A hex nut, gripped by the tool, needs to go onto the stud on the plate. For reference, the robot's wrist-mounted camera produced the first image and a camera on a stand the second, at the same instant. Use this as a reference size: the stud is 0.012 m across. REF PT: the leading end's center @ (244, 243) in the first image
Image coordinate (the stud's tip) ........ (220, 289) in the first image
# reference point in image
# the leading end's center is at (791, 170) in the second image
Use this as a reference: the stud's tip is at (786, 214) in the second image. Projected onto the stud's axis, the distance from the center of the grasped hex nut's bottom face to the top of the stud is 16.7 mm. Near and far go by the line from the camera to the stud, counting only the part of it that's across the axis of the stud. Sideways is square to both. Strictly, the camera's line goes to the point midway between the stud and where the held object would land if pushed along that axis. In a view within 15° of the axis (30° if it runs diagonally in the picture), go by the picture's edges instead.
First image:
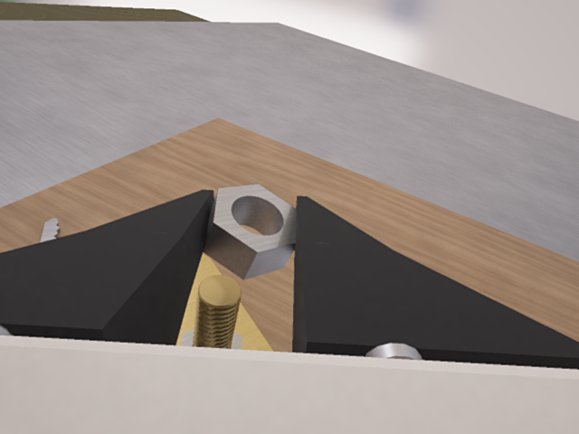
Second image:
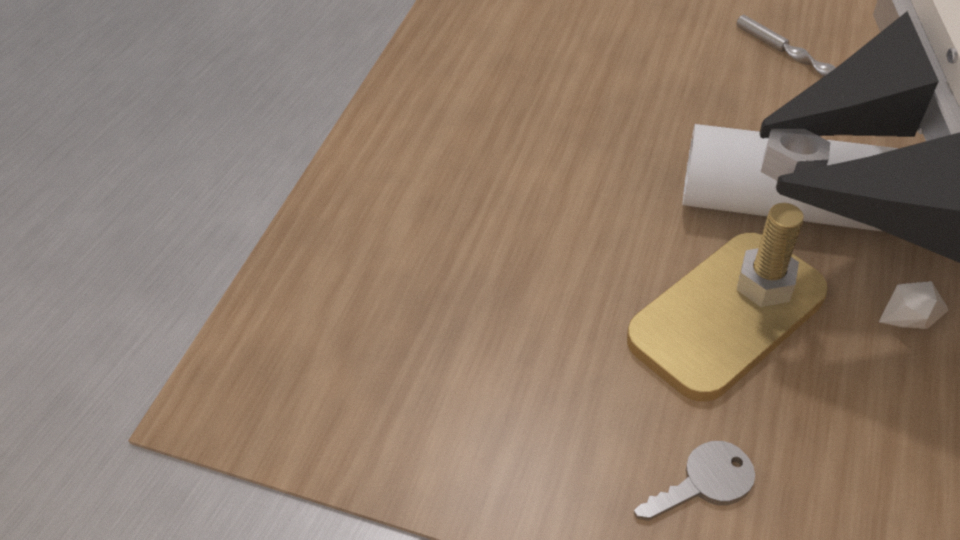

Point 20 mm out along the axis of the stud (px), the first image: (228, 232)
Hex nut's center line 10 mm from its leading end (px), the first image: (257, 215)
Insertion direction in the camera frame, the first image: [-0.21, 0.79, 0.58]
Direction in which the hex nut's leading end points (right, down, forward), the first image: [-0.37, 0.68, 0.63]
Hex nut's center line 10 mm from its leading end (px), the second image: (799, 144)
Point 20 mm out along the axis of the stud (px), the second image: (799, 171)
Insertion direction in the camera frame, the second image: [0.03, 0.64, 0.76]
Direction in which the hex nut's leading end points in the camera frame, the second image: [-0.06, 0.77, 0.63]
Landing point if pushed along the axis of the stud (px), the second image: (780, 205)
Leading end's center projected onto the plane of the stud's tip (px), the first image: (236, 289)
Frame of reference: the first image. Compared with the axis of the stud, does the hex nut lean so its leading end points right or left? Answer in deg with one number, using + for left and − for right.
9.6
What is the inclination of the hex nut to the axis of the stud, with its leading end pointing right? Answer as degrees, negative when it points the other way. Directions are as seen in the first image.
-9.6
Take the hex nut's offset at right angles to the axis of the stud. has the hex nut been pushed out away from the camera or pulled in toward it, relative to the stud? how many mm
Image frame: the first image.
pushed out away from the camera, 0.6 mm
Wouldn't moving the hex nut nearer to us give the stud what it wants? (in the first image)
Yes
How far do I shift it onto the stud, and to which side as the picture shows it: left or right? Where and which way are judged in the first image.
4.3 mm to the left
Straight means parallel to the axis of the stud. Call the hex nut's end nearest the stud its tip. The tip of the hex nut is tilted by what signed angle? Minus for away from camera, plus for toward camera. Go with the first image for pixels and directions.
-6.5°
